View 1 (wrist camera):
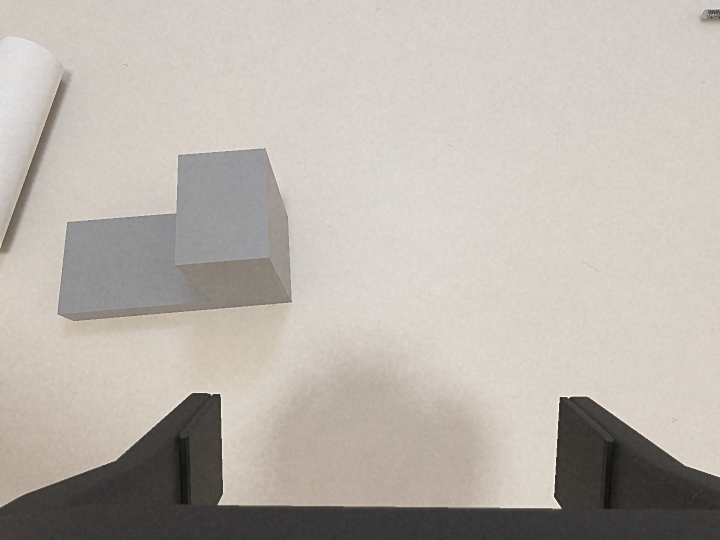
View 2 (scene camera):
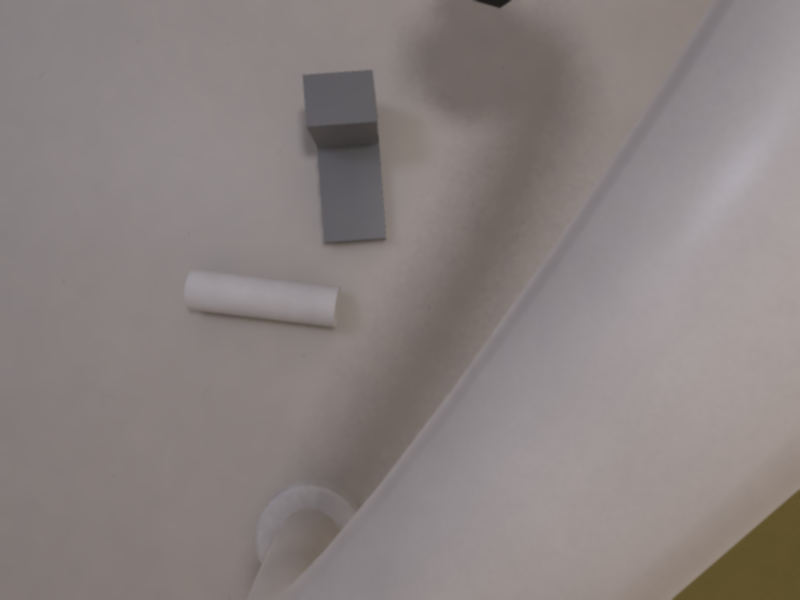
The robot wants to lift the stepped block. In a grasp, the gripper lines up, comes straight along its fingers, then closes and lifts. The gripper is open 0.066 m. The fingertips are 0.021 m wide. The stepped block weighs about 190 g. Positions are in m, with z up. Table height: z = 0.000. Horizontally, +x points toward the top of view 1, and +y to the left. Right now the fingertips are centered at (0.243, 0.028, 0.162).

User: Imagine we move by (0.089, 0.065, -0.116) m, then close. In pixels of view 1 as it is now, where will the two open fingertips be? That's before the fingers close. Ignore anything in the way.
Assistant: (166, 242) and (304, 244)

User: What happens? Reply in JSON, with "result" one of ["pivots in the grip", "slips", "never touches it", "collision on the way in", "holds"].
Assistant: {"result": "holds"}
